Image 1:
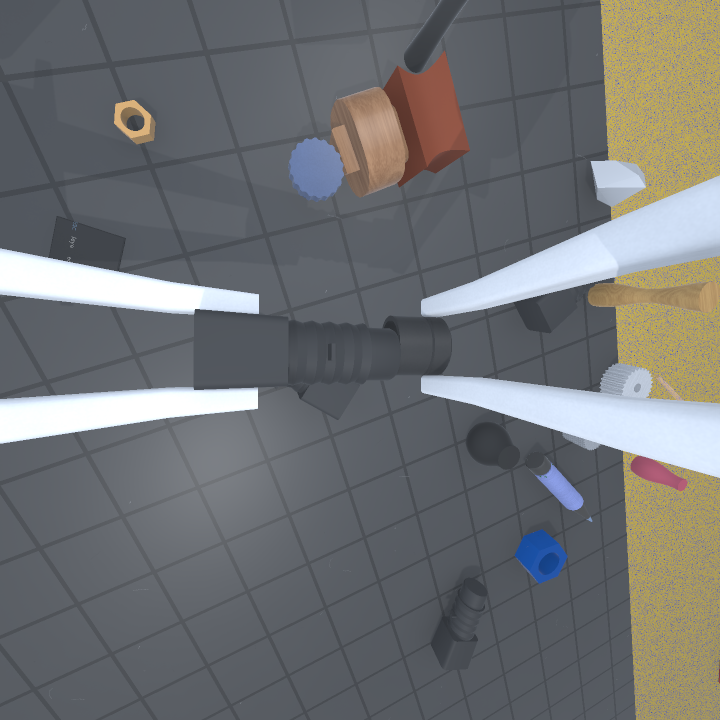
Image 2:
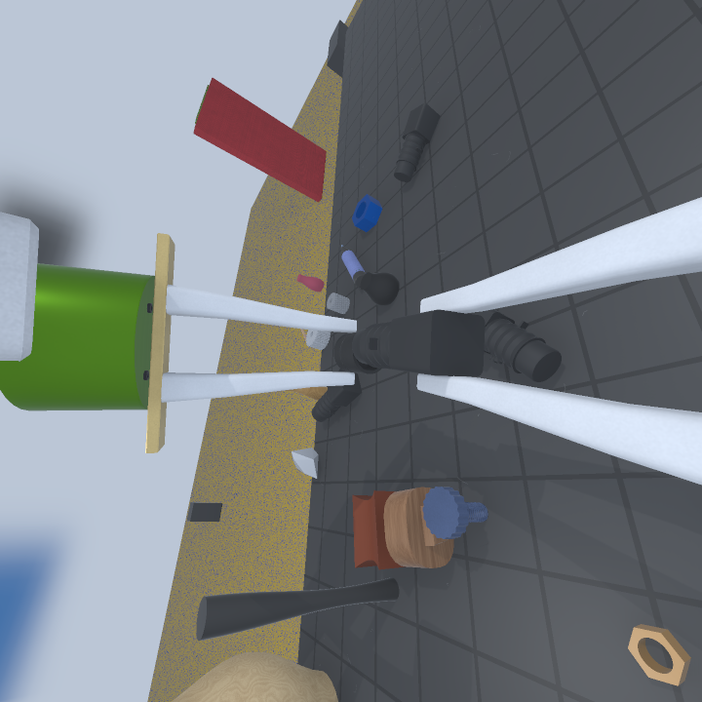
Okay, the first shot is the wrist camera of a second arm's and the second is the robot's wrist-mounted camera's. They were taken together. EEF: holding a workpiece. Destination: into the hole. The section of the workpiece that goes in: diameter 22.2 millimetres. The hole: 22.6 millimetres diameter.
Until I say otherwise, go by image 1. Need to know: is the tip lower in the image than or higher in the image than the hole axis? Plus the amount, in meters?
Lower, 0.004 m

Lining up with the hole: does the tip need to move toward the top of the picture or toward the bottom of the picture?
Up

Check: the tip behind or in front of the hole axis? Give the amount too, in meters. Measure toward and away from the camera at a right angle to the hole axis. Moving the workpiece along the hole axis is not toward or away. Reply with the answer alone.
In front, 0.004 m

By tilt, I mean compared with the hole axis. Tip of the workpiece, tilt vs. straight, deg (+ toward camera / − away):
-5°

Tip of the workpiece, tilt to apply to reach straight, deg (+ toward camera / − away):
5°
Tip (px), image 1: (389, 354)
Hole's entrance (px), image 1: (389, 345)
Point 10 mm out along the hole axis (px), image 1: (367, 345)
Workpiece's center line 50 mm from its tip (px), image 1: (269, 352)
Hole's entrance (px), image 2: (370, 352)
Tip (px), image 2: (367, 345)
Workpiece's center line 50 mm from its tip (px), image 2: (420, 345)
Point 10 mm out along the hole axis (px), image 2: (380, 352)
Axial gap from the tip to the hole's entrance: 0.001 m
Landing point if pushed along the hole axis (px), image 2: (366, 345)
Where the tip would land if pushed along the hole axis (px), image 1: (392, 354)

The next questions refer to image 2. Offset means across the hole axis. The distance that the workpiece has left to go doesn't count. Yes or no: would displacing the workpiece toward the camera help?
No

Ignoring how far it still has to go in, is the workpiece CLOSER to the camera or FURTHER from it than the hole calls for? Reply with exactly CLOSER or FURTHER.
CLOSER
